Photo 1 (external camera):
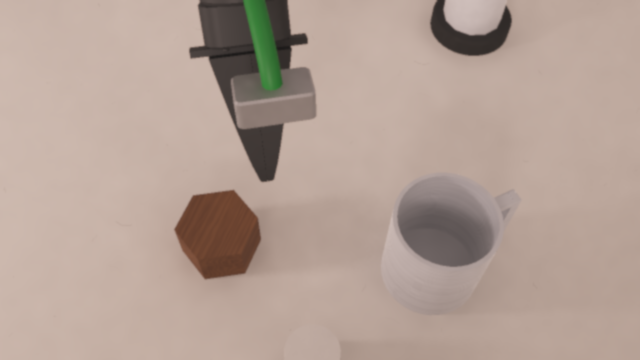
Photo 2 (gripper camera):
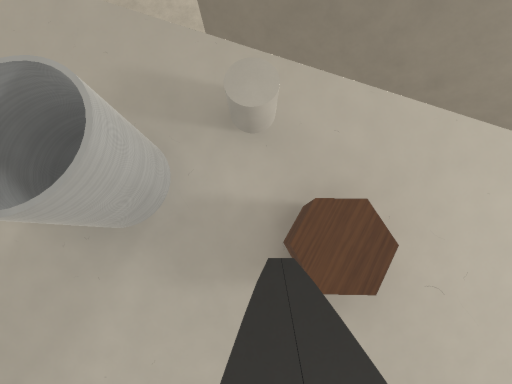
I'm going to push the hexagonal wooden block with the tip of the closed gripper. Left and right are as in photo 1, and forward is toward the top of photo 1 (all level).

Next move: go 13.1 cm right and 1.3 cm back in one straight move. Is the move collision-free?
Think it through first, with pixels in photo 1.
Path of the gripper's tip: (267, 179) to (426, 194)
Height above the table: 9.3 cm to 9.3 cm
After 10.6 cm, a finger hits the mug at (403, 191).
Answer: No.
